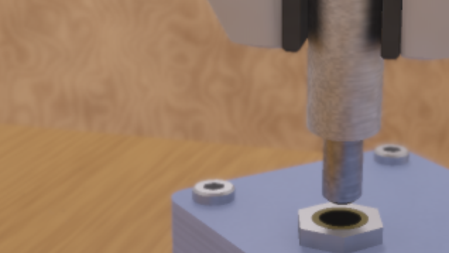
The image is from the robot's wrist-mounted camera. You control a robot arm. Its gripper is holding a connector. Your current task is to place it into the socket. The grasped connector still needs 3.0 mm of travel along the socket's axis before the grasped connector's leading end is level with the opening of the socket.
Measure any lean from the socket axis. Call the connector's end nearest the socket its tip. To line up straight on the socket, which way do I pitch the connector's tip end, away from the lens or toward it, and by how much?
Toward the lens, 7°

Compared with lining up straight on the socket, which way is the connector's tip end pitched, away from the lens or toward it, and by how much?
Away from the lens, 7°

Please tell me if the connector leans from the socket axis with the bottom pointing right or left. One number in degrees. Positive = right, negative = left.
0

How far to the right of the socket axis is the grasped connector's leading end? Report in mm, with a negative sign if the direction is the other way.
0.1

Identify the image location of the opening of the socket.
[340, 218]

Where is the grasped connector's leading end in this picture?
[341, 198]

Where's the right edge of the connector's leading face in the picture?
[355, 198]

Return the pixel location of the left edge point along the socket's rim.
[318, 217]

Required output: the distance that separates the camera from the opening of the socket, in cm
13.3 cm

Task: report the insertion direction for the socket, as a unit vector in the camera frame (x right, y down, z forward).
[-0.07, 0.96, 0.28]

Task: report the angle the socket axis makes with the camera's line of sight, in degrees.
67°

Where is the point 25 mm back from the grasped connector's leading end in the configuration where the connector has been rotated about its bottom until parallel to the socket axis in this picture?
[348, 19]

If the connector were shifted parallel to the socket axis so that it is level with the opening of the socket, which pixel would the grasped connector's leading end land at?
[341, 218]
